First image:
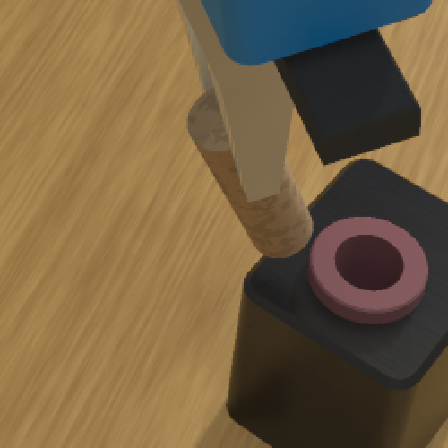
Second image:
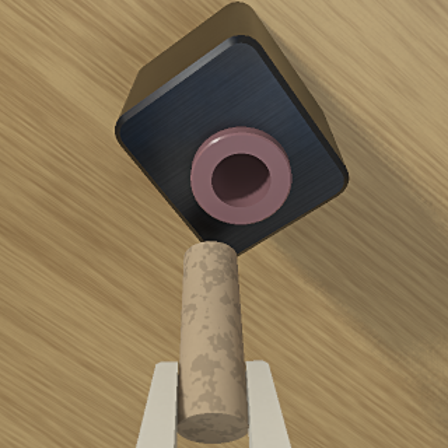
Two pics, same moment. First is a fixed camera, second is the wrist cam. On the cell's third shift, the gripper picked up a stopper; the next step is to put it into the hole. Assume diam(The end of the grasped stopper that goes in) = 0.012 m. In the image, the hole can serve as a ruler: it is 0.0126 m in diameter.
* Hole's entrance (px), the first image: (369, 262)
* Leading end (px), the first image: (281, 229)
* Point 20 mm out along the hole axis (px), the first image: (384, 191)
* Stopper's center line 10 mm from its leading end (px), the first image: (267, 201)
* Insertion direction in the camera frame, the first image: [-0.07, 0.73, 0.68]
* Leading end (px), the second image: (210, 258)
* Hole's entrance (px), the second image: (241, 180)
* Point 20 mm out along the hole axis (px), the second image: (243, 225)
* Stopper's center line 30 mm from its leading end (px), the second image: (212, 388)
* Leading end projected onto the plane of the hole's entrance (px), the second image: (211, 243)
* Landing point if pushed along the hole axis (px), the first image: (278, 252)
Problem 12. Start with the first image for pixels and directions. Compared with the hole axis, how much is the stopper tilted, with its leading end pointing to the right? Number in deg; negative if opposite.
18.0
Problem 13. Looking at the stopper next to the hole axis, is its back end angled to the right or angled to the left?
Left
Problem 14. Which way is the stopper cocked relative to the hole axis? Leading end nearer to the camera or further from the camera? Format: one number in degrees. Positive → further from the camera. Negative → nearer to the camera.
12.5
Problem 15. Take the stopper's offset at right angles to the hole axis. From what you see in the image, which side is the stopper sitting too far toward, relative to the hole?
The left
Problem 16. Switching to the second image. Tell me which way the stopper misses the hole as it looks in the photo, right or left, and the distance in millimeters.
Left, 6.6 millimeters
